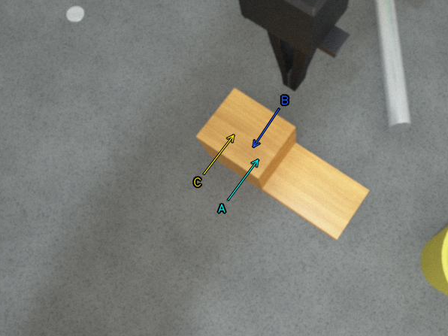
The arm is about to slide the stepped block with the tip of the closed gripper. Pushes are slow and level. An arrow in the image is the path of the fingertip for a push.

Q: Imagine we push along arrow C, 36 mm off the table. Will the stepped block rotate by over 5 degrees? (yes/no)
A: yes
